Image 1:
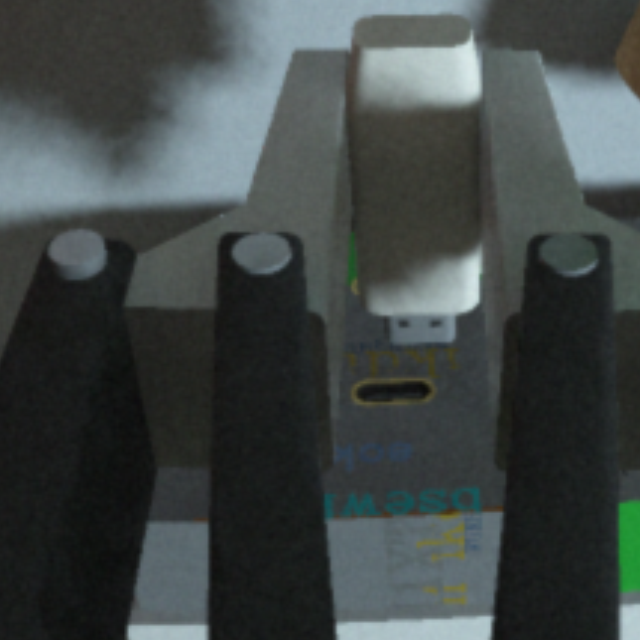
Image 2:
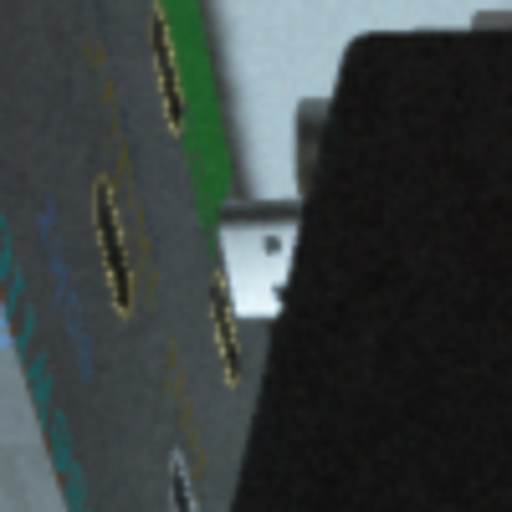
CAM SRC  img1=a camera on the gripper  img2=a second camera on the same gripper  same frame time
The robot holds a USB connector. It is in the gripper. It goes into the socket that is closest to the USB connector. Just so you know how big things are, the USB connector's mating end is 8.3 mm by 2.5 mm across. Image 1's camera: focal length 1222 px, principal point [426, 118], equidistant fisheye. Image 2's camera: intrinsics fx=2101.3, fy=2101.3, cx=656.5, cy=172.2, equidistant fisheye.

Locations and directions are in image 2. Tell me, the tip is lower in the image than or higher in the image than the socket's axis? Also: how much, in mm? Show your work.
Tip at [227, 260], socket at [113, 246]
Gap along the axis ≈ 6.1 mm
Pushed straight in, it lands at [132, 265]
Its miss has a component of 20.2 px down in the image
Scale that way ≈ 16.25 px/mm
Offset = 20.2 / 16.25 = 1.2 mm
=> Lower, 1.2 mm
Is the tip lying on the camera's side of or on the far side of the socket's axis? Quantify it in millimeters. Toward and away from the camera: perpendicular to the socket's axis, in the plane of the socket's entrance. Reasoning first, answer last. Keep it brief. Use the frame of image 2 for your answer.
Image 2: tip at [227, 260], socket at [113, 246]
Image 1: tip at [420, 337], socket at [393, 391]
Let g be the gap along the axis, d the offset away from image 2's camera, and s the offset downward in image 2
s ≈ 1.2 mm
In image 2 it looks 7.1 mm out along the axis: 0.96 g + 0.27 d = 7.1
In image 1 it looks 3.6 mm across the axis (right is positive): 0.61 d + 0.79 s = 3.6
Solving: g = 6.2 mm, d = 4.3 mm
=> Far side, 4.3 mm
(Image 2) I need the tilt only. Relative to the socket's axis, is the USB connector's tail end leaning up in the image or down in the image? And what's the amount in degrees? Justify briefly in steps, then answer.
Tip at [227, 260]
10 mm back along its center line: [386, 253]
If it were straight, that would be at [385, 250]
The difference has a component of 2.2 px down in the image
At about 16.27 px/mm, that's 2.2 / 16.27 = 0.1 mm
Its tail end leans asin(0.1 / 10) = 1° that way, so its tip points up in the image
=> Down, 1°
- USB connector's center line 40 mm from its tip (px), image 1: [411, 36]
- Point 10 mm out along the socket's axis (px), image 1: [389, 329]
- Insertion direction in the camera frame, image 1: [0.03, 0.85, 0.53]
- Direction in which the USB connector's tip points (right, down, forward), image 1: [0.02, 0.84, 0.54]
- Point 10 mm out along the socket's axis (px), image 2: [273, 237]
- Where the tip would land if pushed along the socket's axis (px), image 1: [422, 374]
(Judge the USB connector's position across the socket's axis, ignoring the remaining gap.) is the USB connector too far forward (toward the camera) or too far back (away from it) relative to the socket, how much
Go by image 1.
too far back, 2.7 mm
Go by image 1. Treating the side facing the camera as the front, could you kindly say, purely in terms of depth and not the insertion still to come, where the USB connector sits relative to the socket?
Behind it
